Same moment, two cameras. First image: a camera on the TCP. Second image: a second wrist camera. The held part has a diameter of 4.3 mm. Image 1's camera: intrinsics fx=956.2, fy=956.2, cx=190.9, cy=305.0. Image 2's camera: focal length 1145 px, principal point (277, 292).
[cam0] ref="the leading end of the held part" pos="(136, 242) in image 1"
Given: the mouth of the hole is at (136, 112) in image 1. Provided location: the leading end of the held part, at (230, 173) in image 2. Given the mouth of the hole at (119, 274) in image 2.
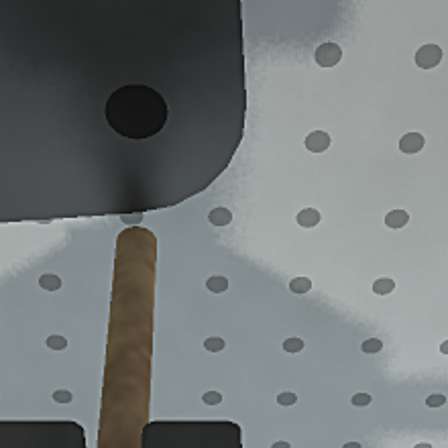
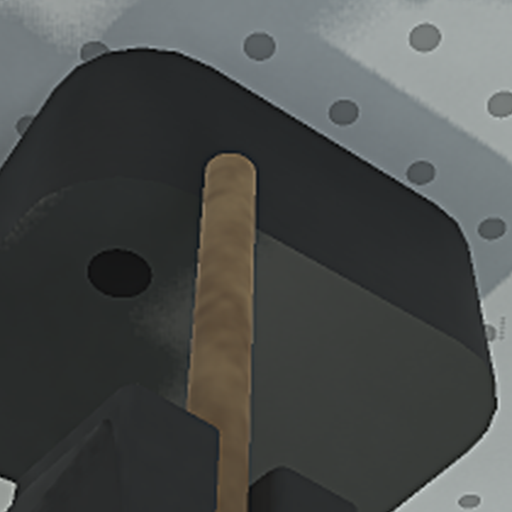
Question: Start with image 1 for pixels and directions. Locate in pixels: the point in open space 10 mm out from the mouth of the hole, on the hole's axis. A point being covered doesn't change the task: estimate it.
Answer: (131, 171)
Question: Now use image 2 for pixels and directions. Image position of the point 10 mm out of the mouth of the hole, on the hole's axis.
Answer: (107, 350)
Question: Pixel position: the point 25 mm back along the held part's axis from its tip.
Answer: (219, 387)
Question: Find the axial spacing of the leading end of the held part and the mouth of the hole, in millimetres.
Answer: 0 mm
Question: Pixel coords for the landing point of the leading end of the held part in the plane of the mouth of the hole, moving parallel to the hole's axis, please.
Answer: (230, 172)
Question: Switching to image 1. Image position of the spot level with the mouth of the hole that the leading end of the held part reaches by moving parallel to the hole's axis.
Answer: (136, 241)
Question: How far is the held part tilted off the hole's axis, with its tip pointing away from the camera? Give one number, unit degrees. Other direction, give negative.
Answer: 0
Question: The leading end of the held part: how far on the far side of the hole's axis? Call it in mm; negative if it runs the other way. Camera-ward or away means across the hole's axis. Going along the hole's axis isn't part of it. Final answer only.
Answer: 15
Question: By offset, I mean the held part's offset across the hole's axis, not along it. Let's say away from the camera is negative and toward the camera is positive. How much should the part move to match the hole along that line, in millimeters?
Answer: +15 mm
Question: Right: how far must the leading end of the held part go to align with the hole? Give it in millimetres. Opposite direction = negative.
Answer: -1
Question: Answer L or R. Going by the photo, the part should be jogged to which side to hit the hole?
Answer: L
